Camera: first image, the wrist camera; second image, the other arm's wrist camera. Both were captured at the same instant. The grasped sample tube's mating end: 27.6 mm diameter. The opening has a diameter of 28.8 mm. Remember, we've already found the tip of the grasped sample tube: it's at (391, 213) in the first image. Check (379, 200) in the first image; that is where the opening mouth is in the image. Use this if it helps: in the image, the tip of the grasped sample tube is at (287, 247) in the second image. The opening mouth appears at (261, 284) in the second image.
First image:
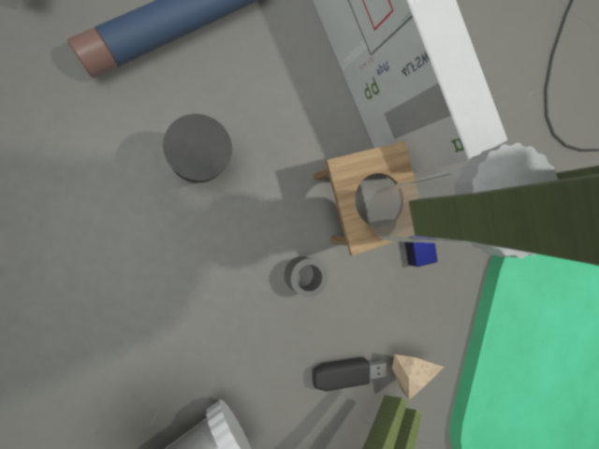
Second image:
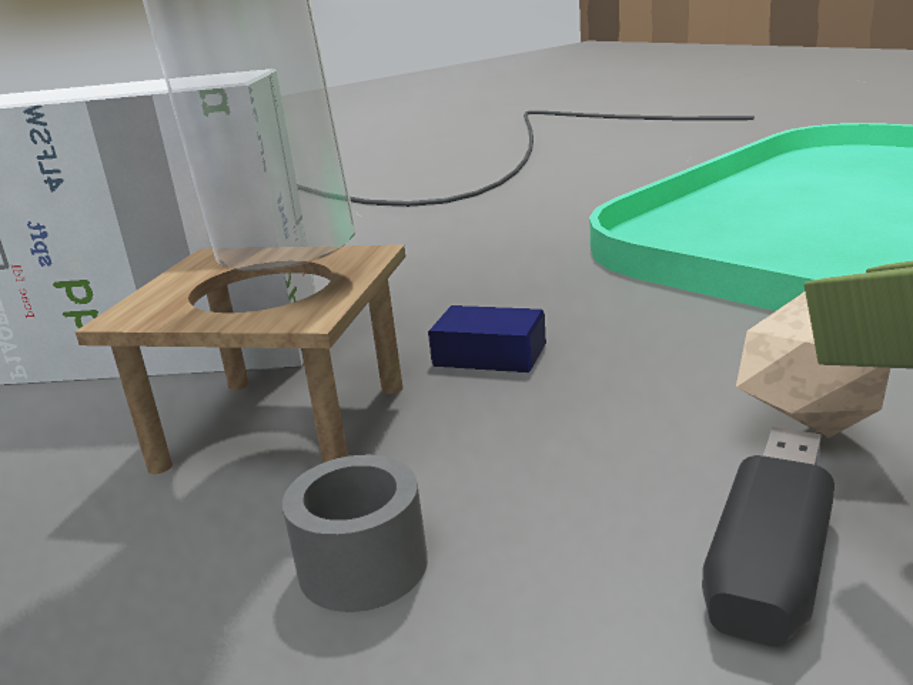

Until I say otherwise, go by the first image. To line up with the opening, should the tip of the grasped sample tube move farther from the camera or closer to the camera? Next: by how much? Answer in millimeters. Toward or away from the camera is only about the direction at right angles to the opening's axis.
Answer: Closer, 1.0 mm

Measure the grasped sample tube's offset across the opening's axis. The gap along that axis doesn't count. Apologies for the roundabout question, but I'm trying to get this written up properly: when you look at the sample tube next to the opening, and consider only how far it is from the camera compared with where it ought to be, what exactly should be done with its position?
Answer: Move it closer to the camera

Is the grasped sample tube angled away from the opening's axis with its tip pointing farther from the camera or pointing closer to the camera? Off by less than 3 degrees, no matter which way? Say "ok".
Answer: ok

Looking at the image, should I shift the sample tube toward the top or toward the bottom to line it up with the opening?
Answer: Shift it toward the top of the image.

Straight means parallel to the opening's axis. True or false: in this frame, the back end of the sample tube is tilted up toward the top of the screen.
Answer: True

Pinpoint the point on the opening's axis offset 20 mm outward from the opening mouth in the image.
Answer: (401, 197)

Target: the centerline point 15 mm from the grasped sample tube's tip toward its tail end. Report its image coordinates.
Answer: (407, 212)

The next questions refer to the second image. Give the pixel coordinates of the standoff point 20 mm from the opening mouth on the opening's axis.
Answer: (241, 187)

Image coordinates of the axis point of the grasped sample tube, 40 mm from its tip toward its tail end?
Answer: (235, 31)

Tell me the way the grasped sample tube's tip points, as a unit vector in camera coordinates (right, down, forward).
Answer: [0.14, 0.89, 0.43]

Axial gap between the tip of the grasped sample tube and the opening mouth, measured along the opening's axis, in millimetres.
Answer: 8.0 mm

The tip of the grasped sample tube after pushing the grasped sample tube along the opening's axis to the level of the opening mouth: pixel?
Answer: (294, 285)

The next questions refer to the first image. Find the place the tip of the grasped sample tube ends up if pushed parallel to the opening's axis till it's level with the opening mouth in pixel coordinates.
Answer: (382, 214)

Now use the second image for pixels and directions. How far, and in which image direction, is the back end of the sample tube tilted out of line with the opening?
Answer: 3° to the left

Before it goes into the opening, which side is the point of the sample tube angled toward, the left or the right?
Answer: It's angled toward the right.
